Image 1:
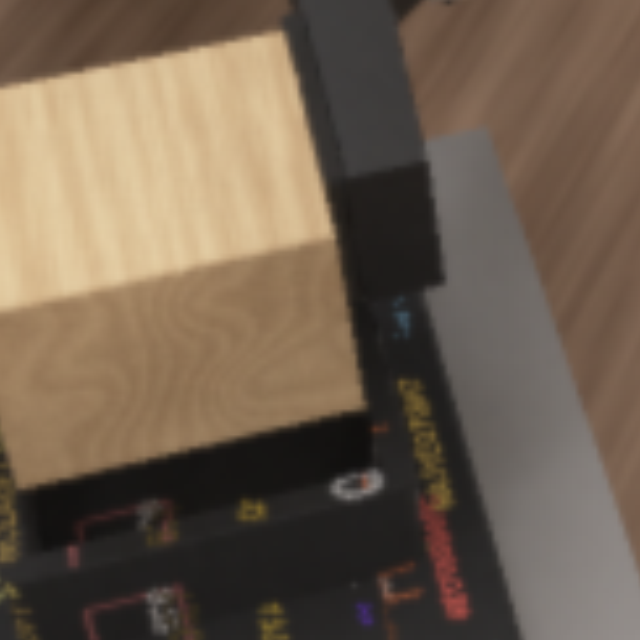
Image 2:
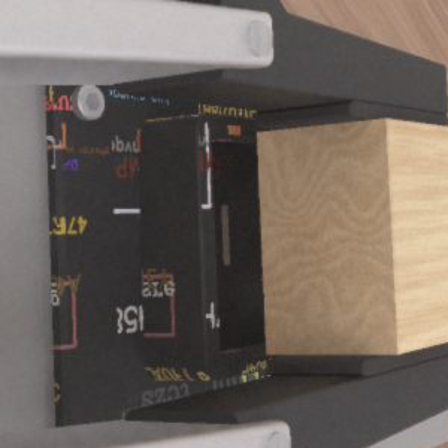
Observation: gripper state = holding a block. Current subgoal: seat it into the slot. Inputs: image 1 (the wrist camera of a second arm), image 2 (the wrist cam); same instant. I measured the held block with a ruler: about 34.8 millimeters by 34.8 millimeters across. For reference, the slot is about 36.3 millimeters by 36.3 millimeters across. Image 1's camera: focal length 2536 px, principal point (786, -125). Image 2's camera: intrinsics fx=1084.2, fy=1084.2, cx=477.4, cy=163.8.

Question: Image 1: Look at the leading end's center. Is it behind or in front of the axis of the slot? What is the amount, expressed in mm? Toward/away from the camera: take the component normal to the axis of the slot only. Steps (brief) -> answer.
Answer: Image 1: leading end at (175, 334), slot at (187, 390)
Image 2: leading end at (322, 239), slot at (283, 241)
Let g be the gap along the axis, d the offset away from image 1's camera, and s the offset to the right in image 1
s ≈ 0.0 mm
In image 1 it looks 6.1 mm out along the axis: 0.72 g + 0.7 d = 6.1
In image 2 it looks 6.7 mm out along the axis: 0.81 g - 0.59 d - 0.02 s = 6.7
Solving: g = 8.4 mm, d = 0.1 mm
=> Behind, 0.1 mm
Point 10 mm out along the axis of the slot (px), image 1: (172, 324)
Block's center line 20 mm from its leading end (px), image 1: (144, 194)
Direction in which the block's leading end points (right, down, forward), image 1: [0.02, 0.82, 0.57]
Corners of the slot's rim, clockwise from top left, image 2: (211, 132), (336, 143), (345, 334), (220, 360)
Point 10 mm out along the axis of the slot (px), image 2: (331, 239)
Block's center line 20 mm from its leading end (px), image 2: (425, 233)
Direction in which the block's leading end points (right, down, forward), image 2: [-0.90, 0.08, 0.43]
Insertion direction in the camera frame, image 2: [-0.90, 0.08, 0.43]
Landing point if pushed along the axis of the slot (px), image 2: (282, 241)
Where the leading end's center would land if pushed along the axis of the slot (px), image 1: (187, 389)
